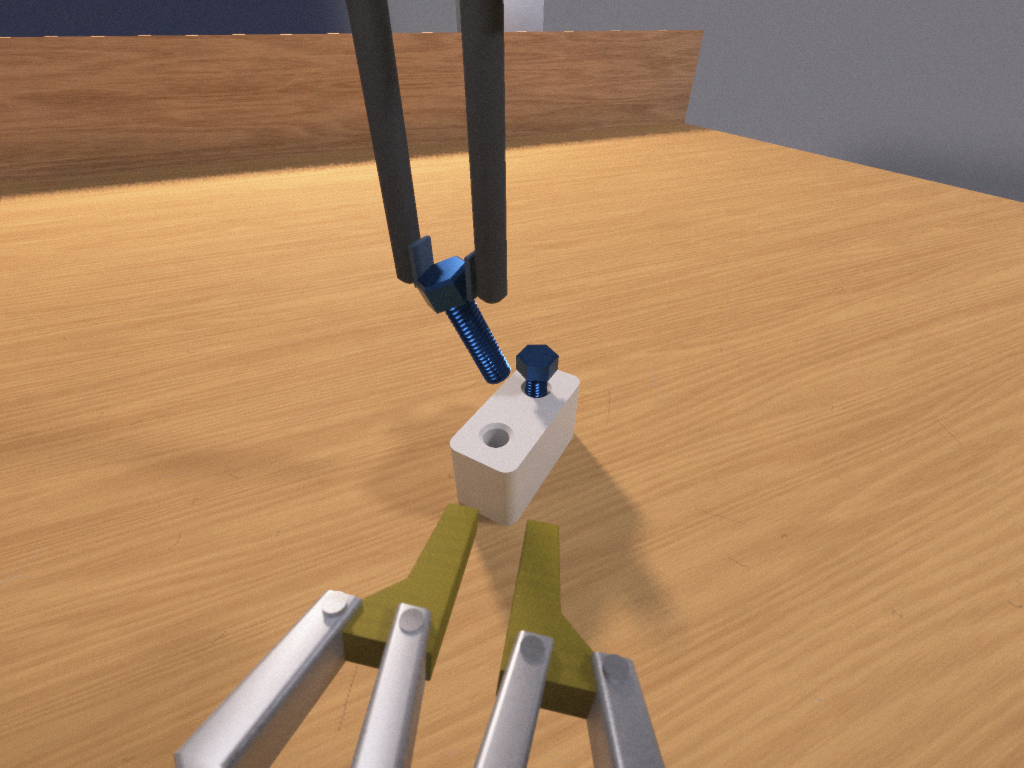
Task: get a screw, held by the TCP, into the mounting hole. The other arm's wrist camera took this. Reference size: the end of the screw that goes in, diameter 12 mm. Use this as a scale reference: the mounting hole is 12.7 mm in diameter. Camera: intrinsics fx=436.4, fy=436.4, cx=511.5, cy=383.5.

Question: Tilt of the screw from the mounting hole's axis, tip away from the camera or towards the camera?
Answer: Away
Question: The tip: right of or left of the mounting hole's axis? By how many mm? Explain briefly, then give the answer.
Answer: Tip at [498, 374], mounting hole at [496, 435]
Gap along the axis ≈ 36.9 mm
Pushed straight in, it lands at [500, 436]
Its miss has a component of 4.1 px right
Scale that way ≈ 2.11 px/mm
Offset = 4.1 / 2.11 = 1.9 mm
So: Right, 1.9 mm
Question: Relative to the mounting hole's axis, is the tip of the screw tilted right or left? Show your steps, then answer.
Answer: Tip at [498, 374]
50 mm back along its center line: [442, 274]
If it were straight, that would be at [494, 261]
The difference has a component of 53.0 px left
At about 2.88 px/mm, that's 53.0 / 2.88 = 18.4 mm
Its upper end leans asin(18.4 / 50) = 22° that way, so its tip points right
So: Right
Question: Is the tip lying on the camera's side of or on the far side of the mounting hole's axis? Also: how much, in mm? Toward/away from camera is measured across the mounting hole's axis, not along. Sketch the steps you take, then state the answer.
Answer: Tip at [498, 374], mounting hole at [496, 435]
Gap along the axis ≈ 36.9 mm
Pushed straight in, it lands at [500, 436]
Its miss has a component of 1.2 px towards the camera
Scale that way ≈ 1.53 px/mm
Offset = 1.2 / 1.53 = 0.8 mm
So: Camera's side, 0.8 mm
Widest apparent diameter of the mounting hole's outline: 27 px
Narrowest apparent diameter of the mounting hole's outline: 19 px
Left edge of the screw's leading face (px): [485, 379]
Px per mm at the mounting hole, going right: 2.1
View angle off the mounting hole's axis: 44 degrees
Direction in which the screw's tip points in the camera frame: [0.37, 0.69, 0.63]
